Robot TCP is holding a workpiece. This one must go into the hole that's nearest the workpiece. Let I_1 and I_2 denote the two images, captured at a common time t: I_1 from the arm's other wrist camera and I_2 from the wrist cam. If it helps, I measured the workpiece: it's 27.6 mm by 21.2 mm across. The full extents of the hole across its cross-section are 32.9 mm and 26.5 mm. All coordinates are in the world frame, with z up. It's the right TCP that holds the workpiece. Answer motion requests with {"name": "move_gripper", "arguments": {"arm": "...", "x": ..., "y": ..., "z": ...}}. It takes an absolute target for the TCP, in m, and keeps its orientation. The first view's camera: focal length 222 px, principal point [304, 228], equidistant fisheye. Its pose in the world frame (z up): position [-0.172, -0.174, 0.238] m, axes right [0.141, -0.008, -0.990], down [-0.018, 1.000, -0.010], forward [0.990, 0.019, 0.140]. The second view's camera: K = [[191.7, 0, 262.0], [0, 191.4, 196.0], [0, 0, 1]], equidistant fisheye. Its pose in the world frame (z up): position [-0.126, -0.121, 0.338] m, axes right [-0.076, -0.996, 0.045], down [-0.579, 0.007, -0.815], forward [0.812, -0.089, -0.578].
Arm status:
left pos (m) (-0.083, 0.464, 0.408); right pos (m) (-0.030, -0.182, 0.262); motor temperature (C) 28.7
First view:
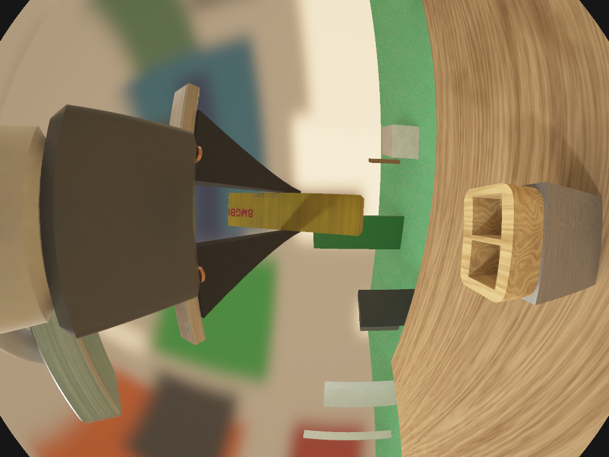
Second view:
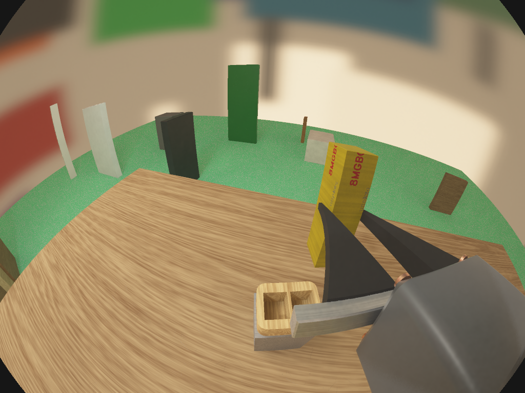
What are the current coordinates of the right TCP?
(-0.030, -0.182, 0.262)

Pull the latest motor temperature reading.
28.7 C

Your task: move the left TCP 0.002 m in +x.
{"name": "move_gripper", "arguments": {"arm": "left", "x": -0.081, "y": 0.464, "z": 0.408}}
